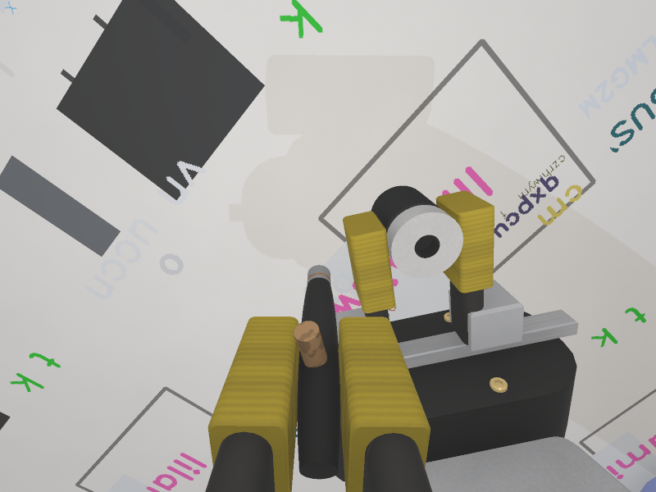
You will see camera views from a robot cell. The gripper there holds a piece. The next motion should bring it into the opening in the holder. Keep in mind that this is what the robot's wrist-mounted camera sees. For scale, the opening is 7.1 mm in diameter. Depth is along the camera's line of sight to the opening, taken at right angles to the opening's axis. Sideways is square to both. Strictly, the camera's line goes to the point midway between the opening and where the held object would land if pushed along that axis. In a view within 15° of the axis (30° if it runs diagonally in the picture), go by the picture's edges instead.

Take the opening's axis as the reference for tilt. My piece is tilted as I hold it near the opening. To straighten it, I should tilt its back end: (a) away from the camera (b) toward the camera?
b

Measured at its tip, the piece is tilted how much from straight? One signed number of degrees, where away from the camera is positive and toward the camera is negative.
-7°

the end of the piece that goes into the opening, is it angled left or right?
right

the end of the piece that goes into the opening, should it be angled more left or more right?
left

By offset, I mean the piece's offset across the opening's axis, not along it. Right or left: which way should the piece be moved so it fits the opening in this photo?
right
